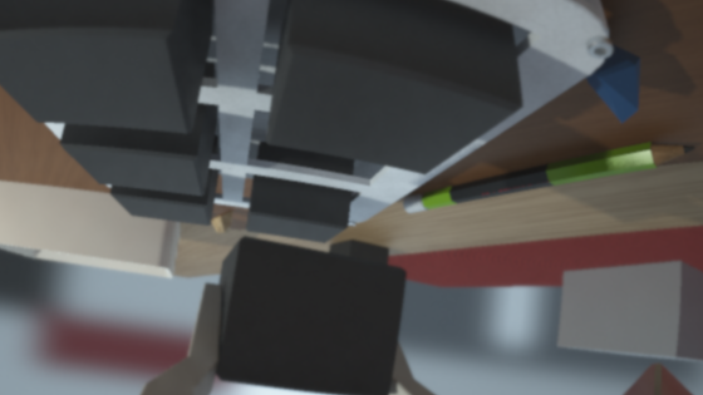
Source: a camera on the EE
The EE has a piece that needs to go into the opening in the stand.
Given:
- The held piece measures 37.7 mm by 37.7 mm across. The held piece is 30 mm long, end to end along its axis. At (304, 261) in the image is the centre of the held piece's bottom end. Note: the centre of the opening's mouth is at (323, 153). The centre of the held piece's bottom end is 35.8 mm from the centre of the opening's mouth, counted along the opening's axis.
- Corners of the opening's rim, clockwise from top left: (254, 109), (420, 142), (370, 186), (246, 165)
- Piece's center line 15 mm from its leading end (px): (295, 321)
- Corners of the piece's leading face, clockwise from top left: (244, 235), (401, 267), (344, 279), (226, 258)
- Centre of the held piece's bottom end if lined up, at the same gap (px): (309, 270)
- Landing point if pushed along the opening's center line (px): (319, 130)
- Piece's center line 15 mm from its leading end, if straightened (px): (296, 321)
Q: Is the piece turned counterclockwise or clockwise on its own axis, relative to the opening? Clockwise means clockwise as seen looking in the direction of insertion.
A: Clockwise
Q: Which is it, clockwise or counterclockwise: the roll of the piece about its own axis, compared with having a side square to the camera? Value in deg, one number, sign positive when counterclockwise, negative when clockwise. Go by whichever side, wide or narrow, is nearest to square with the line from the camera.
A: -15
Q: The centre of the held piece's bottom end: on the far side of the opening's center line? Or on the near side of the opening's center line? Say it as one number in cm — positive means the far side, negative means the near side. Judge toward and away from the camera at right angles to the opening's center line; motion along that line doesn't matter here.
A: -1.67
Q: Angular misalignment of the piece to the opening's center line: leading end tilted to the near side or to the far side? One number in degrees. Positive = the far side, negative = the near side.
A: 2
